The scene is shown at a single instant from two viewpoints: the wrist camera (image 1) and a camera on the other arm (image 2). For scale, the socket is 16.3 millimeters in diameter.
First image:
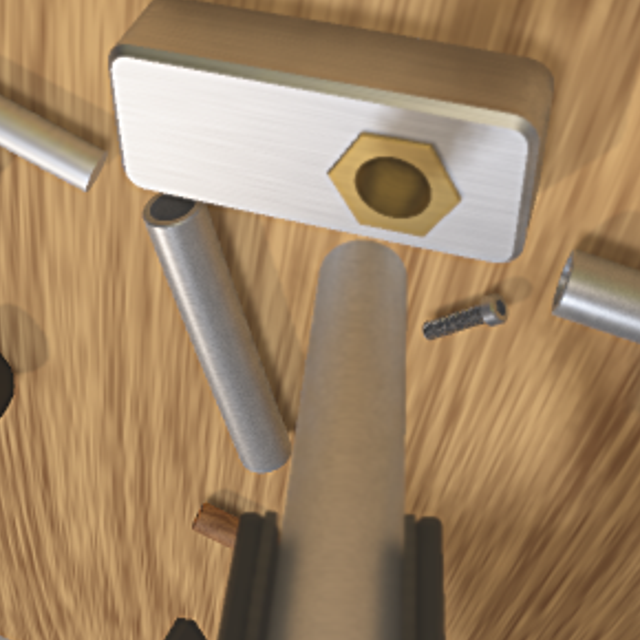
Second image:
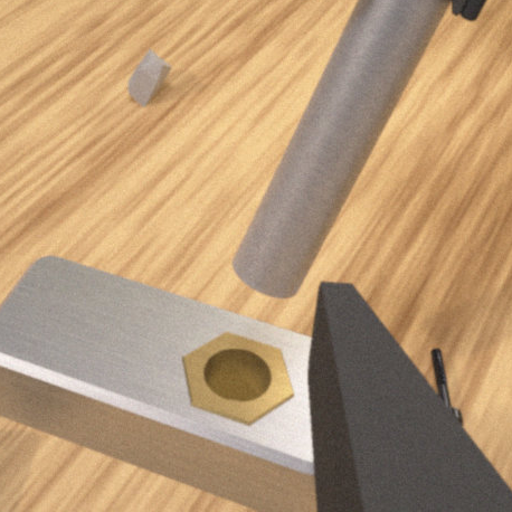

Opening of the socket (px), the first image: (392, 188)
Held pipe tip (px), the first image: (362, 278)
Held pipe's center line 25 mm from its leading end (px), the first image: (356, 355)
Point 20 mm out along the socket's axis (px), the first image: (366, 254)
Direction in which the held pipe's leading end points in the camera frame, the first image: [0.01, -0.39, 0.92]
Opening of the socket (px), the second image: (237, 374)
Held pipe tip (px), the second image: (265, 275)
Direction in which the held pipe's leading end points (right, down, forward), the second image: [-0.36, 0.82, 0.45]
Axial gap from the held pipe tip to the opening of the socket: 30.3 mm
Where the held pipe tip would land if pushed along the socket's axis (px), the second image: (251, 365)
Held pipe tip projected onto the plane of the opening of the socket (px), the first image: (404, 175)
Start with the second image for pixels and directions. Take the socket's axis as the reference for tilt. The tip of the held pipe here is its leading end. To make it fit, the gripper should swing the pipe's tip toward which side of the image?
Right
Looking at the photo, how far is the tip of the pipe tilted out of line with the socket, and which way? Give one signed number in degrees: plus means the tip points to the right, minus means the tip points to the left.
-16°
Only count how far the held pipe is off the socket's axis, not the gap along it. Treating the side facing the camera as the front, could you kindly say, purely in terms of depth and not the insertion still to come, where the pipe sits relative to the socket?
Behind it
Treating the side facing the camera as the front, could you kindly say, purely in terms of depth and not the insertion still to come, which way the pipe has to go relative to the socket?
Toward the front
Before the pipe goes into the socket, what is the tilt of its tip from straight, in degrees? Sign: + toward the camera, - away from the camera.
+13°
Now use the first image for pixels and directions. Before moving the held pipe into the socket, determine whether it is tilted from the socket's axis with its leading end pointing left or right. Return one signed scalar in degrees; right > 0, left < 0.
-9
